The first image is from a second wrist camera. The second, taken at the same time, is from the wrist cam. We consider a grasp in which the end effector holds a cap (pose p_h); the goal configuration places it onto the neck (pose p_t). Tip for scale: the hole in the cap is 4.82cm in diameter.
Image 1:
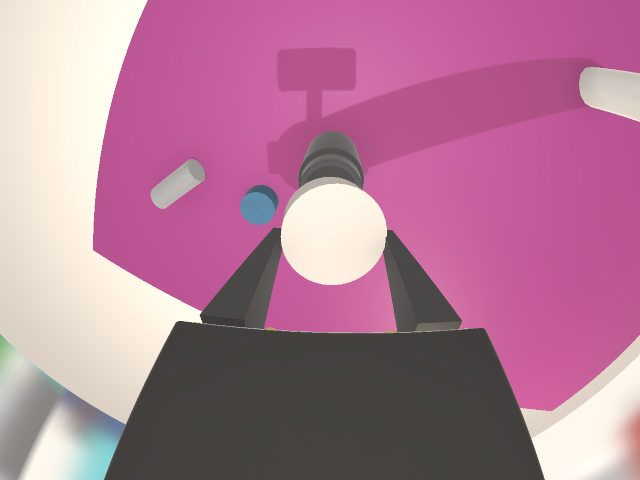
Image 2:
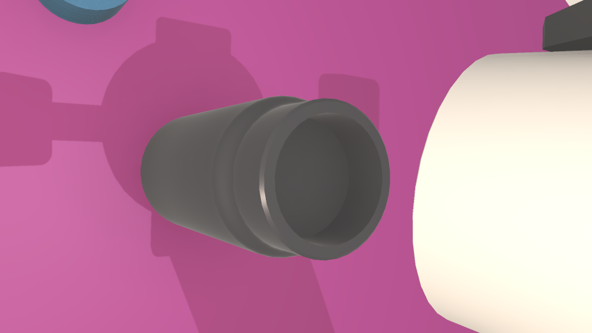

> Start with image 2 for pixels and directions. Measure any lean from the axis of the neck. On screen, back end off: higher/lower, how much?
Lower, 6°

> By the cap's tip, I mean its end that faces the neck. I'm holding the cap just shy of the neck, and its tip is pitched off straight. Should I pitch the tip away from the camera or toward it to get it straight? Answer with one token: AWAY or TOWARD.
AWAY

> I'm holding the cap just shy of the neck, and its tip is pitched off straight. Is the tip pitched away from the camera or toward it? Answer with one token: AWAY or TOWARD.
TOWARD

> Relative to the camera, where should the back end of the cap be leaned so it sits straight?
Toward the camera
